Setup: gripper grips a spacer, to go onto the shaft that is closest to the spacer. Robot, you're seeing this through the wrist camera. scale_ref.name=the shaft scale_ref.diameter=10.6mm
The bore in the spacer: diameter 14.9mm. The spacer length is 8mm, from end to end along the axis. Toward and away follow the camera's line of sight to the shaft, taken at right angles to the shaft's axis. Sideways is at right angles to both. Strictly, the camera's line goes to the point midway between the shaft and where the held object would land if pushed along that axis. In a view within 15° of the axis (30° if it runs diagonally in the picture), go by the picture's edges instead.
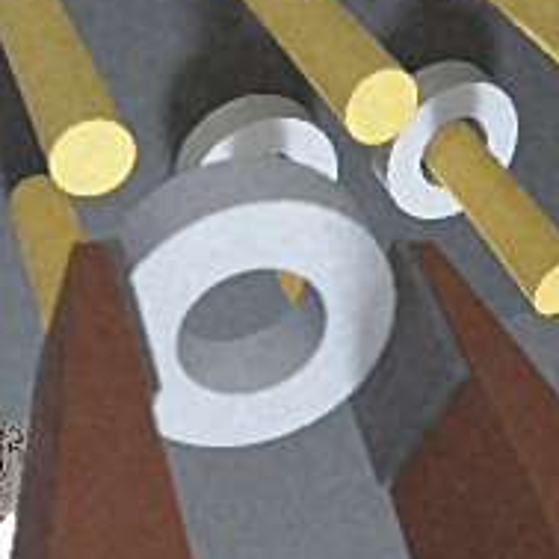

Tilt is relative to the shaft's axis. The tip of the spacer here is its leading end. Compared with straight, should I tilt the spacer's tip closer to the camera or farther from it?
Closer to the camera.

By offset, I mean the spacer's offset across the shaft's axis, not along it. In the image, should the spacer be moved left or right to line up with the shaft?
Left

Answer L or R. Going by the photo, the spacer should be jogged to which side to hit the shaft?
L

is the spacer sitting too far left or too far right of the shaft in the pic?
too far right

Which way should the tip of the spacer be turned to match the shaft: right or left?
Left

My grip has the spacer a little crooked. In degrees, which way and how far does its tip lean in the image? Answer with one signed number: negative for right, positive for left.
-4°
